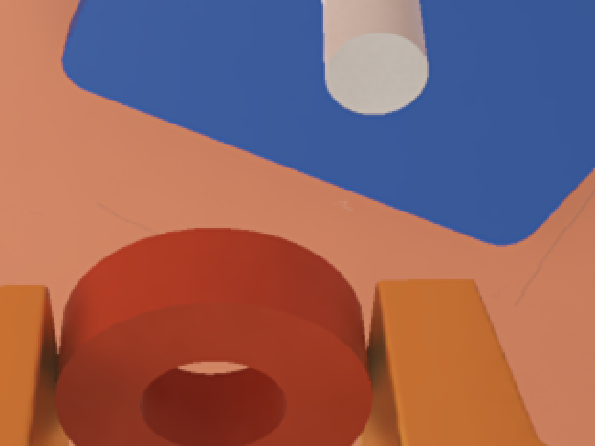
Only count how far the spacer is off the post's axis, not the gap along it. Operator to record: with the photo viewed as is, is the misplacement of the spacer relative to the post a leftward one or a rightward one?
Leftward
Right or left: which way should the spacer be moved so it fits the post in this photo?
right
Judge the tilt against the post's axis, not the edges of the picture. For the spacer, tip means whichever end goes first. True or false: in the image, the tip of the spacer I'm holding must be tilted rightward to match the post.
True
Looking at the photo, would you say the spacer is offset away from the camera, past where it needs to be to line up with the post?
Yes
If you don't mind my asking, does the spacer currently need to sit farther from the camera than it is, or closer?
closer
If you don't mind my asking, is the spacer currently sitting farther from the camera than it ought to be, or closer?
farther
